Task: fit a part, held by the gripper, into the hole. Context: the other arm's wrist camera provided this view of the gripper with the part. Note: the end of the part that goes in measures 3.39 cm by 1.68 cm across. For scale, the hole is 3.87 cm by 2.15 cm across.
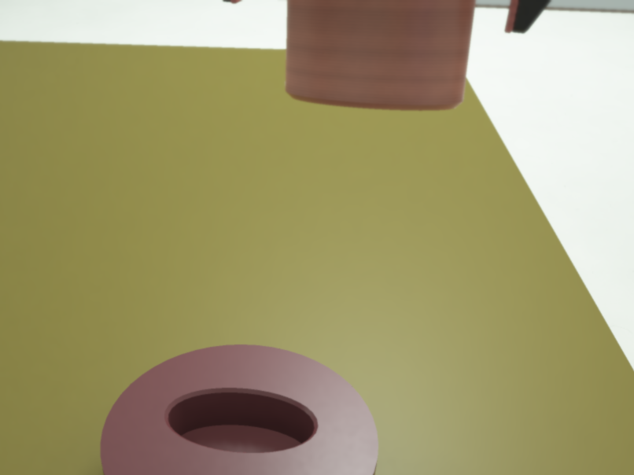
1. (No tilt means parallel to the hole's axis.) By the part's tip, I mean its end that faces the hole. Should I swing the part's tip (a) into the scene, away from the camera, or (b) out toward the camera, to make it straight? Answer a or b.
a
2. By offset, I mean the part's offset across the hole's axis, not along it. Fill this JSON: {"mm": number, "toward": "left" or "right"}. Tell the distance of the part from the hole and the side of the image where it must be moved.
{"mm": 25, "toward": "left"}
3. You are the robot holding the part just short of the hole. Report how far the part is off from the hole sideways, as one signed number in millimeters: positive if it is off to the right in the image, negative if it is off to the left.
+25 mm
